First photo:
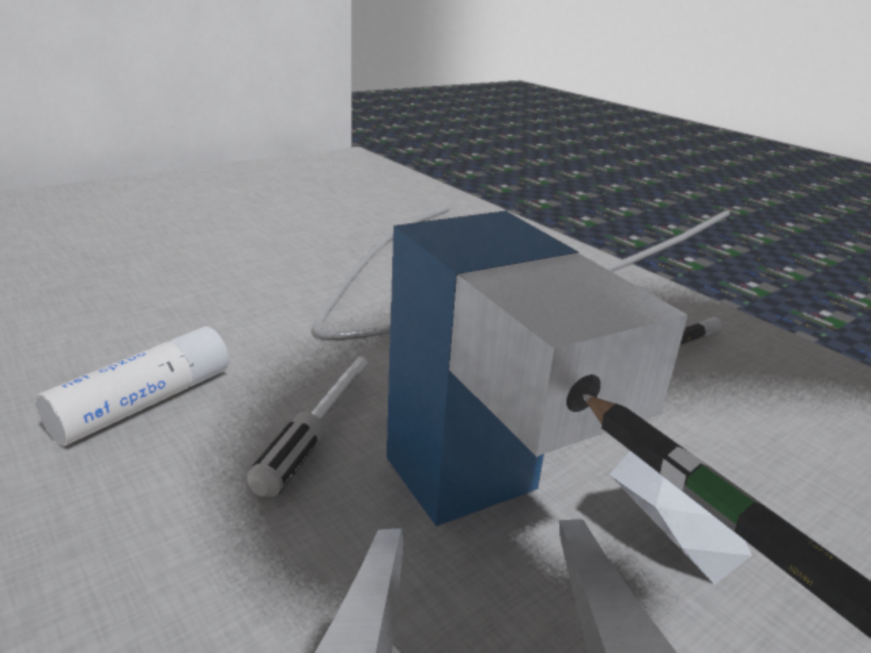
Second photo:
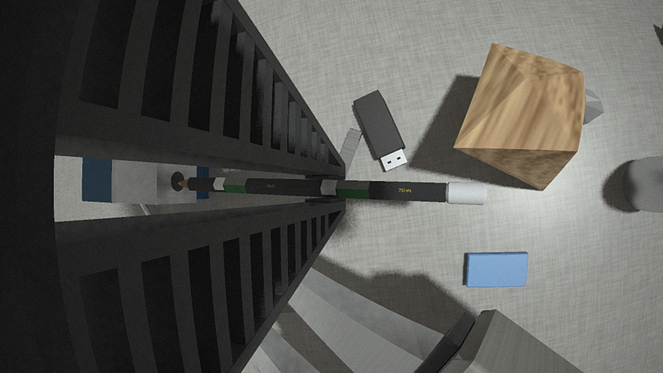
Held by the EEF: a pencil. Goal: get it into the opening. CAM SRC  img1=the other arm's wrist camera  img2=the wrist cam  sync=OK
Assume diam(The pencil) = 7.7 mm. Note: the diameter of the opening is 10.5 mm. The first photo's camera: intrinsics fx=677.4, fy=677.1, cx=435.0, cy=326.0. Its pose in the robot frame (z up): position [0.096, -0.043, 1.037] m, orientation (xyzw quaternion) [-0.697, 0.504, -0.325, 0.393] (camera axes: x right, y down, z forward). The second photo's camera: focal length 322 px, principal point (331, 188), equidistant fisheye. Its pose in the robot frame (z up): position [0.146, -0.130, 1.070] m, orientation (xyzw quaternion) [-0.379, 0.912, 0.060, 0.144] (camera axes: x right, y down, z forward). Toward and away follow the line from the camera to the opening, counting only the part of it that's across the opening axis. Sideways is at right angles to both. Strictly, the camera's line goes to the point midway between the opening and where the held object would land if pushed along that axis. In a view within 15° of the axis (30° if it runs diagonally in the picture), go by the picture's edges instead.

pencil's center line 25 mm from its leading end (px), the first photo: (660, 452)
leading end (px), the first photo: (583, 395)
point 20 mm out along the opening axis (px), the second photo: (206, 180)
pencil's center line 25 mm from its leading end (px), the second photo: (212, 184)
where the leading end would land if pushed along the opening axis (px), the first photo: (580, 392)
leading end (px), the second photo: (178, 183)
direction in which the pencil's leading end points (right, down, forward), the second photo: [-0.93, -0.03, 0.37]
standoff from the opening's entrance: 1 mm
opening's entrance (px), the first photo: (583, 393)
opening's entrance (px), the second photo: (177, 181)

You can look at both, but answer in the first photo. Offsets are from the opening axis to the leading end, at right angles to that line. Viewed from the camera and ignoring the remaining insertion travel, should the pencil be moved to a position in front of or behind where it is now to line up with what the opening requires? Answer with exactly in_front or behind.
behind
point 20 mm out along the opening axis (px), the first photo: (643, 441)
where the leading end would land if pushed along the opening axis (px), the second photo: (177, 183)

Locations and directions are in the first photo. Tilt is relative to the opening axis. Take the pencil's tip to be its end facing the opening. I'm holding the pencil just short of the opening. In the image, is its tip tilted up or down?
Down

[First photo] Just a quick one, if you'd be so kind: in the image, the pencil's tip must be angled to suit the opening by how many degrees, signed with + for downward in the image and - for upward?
-2°

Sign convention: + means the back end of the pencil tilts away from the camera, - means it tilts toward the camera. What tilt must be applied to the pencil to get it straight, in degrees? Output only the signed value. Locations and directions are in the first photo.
+4

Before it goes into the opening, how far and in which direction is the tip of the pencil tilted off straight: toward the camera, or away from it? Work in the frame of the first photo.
4° away from the camera

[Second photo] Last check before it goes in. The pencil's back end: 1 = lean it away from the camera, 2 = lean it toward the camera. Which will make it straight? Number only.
1

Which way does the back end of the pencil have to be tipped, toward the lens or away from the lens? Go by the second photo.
Away from the lens
